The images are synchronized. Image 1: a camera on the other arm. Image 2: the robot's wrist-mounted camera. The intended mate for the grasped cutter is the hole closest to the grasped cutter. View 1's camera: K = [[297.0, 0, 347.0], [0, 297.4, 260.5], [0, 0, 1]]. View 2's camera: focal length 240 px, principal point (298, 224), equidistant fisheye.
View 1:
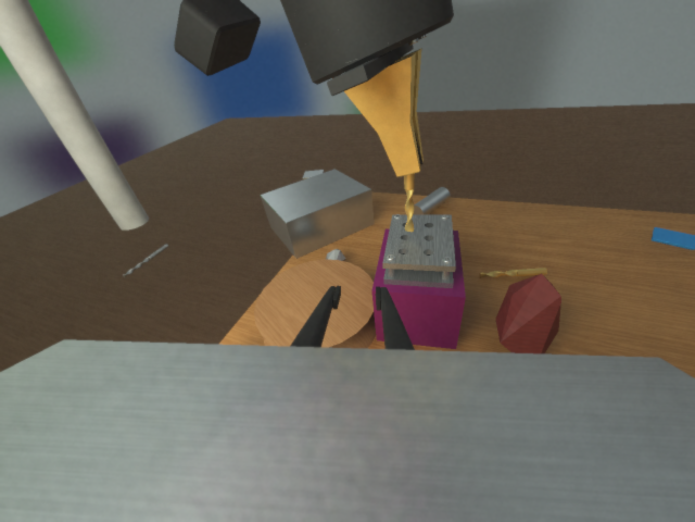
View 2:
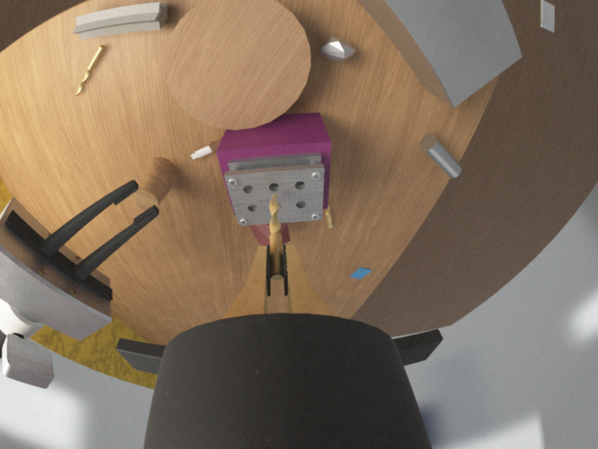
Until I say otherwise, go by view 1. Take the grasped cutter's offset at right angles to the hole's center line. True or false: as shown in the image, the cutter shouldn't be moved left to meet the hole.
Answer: False

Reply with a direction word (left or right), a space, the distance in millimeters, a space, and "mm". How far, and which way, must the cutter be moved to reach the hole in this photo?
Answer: left 3 mm

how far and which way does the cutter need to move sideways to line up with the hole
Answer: 3 mm left
